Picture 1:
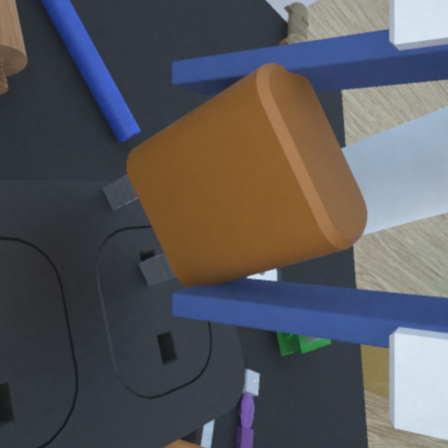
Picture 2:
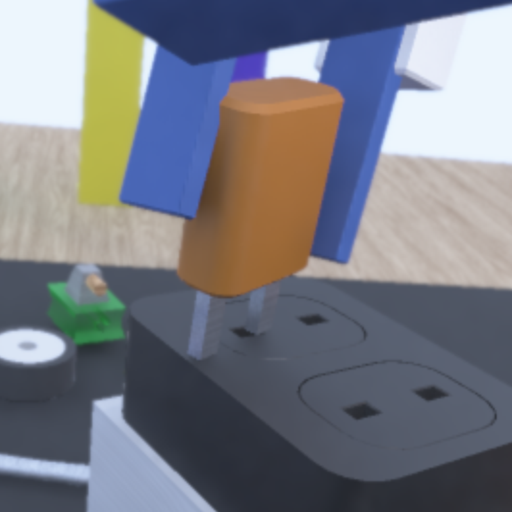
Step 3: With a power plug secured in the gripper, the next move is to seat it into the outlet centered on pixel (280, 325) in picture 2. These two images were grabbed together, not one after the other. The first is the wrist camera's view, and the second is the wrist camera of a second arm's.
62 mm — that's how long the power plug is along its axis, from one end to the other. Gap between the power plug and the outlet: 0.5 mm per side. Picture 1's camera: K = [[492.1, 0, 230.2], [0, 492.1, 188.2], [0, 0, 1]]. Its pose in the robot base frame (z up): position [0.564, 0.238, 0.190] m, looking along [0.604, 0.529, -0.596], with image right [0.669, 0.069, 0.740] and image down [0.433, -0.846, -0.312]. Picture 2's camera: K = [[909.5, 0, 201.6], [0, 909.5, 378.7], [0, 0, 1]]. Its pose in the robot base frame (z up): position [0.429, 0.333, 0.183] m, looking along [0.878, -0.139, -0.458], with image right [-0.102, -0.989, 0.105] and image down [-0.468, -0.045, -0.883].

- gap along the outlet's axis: 0.001 m
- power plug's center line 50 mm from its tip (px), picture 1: (271, 172)
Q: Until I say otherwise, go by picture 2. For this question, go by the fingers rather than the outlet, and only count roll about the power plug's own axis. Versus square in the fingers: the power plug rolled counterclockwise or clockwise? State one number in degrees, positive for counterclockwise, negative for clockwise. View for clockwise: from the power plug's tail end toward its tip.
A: 18
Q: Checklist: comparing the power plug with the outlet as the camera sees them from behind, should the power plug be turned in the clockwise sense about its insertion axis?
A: Yes
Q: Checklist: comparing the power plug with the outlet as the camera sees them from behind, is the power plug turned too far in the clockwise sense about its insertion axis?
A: No
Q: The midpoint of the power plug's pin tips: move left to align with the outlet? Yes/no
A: no
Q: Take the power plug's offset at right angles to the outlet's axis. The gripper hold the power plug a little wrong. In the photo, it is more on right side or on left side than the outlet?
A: Left side
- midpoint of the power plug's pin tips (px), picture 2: (230, 342)
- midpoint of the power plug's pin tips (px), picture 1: (130, 235)
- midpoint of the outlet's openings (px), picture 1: (158, 305)
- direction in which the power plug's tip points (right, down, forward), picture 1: [-0.70, 0.31, 0.65]
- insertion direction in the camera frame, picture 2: [-0.10, 0.88, 0.46]
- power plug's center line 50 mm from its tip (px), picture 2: (266, 145)
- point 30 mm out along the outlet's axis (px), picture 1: (243, 283)
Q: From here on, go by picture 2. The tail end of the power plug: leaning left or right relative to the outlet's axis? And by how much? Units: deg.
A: right, 2°
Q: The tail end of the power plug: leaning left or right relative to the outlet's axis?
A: right
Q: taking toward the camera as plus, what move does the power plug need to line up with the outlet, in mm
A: -16 mm
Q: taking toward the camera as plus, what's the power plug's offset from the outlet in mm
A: +16 mm
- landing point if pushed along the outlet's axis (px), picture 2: (230, 344)
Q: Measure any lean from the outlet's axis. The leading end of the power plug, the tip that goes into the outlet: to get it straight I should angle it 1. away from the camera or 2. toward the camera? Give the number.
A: 2
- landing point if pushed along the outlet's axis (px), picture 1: (129, 235)
